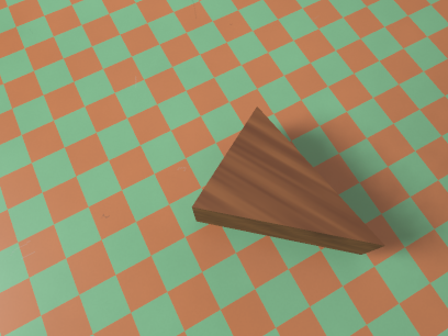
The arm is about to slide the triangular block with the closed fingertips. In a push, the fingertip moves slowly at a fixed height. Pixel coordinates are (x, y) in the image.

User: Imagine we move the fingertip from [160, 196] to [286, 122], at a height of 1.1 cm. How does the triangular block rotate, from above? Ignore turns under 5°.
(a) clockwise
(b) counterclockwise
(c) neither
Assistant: a
